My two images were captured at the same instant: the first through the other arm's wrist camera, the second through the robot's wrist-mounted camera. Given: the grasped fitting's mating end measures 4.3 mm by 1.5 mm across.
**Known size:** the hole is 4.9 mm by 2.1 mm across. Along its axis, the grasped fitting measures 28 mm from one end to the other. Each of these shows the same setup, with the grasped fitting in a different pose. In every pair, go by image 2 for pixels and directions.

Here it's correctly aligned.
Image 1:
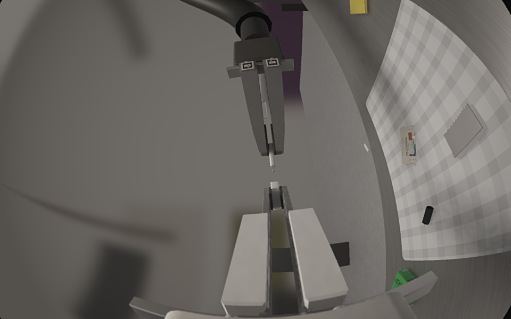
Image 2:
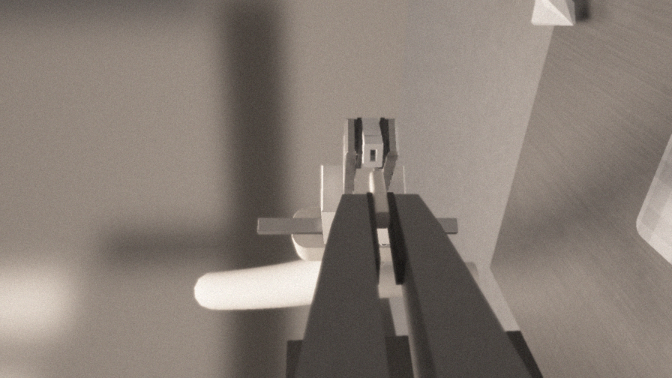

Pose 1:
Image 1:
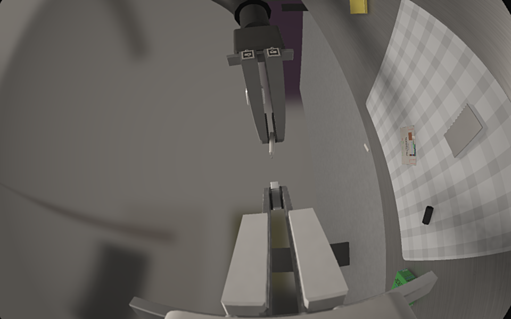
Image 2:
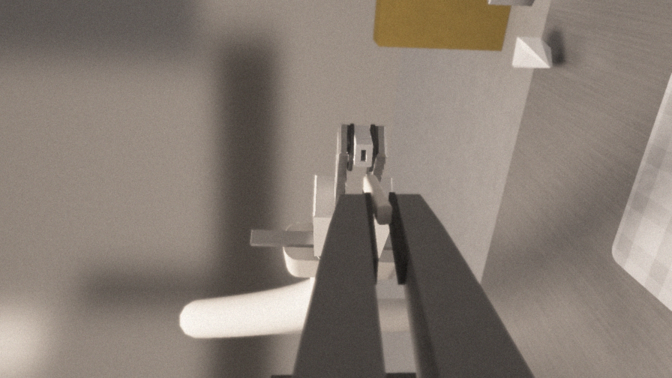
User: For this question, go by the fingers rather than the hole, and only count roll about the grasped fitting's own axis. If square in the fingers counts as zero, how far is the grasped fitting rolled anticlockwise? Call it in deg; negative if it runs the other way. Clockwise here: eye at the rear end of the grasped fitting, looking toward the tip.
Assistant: 0
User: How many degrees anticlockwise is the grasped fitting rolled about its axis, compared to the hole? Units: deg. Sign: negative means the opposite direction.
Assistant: 2
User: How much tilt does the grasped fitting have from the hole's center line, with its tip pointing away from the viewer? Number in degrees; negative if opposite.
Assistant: 2
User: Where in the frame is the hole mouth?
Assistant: (363, 155)
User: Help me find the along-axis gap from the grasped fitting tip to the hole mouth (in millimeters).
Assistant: 27
